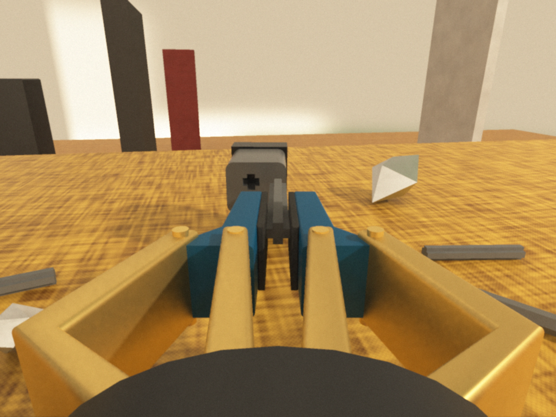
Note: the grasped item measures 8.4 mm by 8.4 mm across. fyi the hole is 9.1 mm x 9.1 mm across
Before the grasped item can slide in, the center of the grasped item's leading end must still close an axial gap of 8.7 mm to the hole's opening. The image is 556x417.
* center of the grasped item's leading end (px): (277, 186)
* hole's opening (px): (251, 182)
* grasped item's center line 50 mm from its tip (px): (277, 223)
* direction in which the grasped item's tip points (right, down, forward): [0.00, -0.34, 0.94]
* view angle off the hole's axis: 16°
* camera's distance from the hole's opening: 19.4 cm
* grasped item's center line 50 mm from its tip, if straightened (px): (277, 223)
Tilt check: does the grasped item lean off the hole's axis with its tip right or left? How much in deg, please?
0°
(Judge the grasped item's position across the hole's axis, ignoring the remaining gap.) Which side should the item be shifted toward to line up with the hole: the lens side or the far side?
the far side
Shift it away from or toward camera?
Away
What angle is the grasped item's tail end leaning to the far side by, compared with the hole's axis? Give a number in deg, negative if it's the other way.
0
